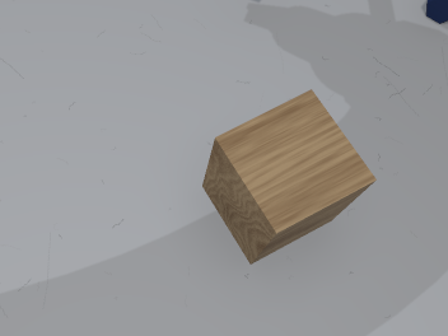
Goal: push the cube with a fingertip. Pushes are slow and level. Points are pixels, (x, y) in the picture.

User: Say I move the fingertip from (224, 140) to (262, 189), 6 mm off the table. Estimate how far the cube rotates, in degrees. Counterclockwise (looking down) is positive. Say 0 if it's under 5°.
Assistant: 0

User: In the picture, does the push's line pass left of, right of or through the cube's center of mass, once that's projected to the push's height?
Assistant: Through it

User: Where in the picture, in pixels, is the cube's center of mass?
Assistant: (278, 183)

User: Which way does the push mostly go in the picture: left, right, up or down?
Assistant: down
